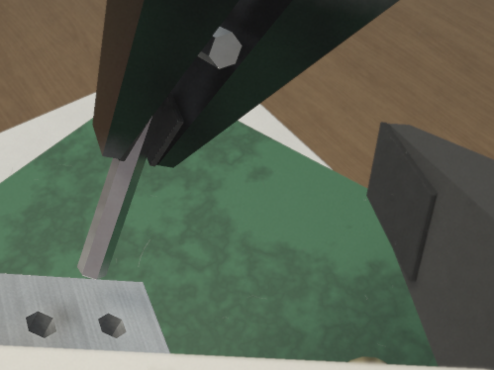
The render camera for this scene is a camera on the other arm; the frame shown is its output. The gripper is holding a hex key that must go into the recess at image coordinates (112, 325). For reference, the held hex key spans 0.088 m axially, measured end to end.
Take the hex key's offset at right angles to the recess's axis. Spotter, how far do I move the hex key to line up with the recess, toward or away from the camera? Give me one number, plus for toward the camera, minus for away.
+4 mm
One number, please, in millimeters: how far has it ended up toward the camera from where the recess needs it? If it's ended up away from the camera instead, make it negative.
-4 mm
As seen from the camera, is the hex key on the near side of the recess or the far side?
far
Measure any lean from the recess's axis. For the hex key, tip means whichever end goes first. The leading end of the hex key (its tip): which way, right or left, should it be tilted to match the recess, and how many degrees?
Left, 11°
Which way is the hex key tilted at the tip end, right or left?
Right
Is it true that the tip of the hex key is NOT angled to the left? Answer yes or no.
yes
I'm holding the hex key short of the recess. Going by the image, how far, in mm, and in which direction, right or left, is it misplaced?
15 mm, left
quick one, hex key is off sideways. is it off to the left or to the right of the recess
to the left
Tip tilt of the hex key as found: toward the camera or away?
As found, the tip is tilted 13° toward the camera.
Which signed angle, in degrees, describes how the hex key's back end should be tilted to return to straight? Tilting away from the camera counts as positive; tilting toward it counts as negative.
-13°
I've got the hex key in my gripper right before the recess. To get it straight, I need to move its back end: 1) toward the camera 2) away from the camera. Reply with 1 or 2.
1
